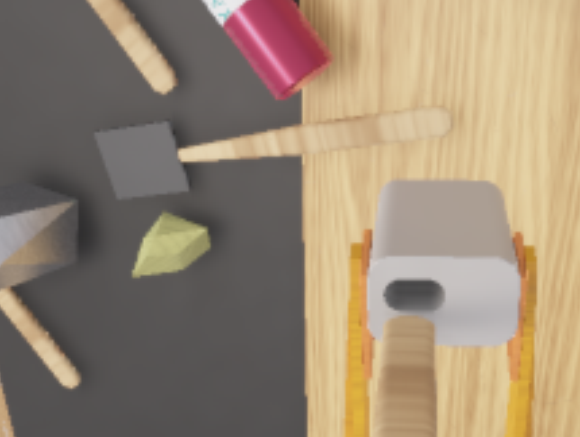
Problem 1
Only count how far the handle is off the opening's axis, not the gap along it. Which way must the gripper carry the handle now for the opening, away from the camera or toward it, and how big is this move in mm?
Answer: Toward the camera, 6.3 mm.
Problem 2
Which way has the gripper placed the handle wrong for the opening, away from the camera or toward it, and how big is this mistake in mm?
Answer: Away from the camera, 6.3 mm.
